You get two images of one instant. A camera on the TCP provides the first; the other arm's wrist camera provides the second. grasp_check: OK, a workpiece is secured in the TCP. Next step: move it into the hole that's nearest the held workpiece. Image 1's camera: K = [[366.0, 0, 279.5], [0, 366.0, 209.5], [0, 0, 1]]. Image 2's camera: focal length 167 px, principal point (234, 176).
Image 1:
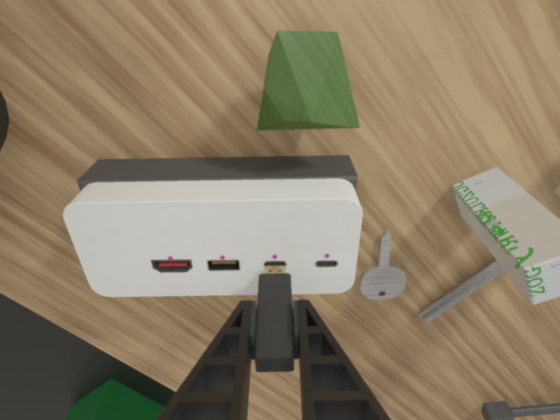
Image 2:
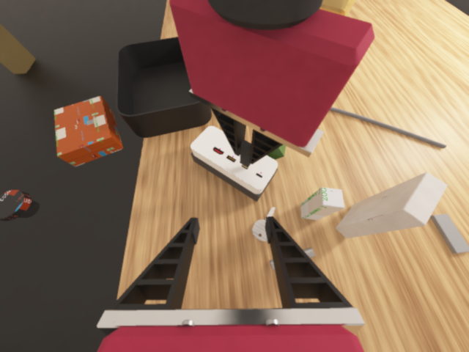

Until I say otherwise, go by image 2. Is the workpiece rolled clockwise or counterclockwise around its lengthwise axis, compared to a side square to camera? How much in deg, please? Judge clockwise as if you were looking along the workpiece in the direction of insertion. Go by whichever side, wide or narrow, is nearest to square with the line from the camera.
Unclear from this view: somewhere between 55.0° clockwise and 14.0° clockwise. A closer look or another angle would help.
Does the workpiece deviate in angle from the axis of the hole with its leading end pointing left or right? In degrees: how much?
left, 0.2°
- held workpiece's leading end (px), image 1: (275, 267)
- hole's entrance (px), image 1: (275, 264)
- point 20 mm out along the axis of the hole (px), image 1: (274, 300)
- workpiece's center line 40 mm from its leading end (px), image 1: (274, 353)
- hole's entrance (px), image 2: (244, 166)
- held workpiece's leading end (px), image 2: (244, 166)
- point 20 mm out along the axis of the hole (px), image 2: (245, 158)
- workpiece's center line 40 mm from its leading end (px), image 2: (247, 147)
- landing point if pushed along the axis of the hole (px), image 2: (244, 166)
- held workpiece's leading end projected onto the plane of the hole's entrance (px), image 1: (275, 264)
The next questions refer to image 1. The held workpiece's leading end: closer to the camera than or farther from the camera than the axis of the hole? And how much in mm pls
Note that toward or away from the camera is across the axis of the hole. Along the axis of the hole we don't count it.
0.0 mm
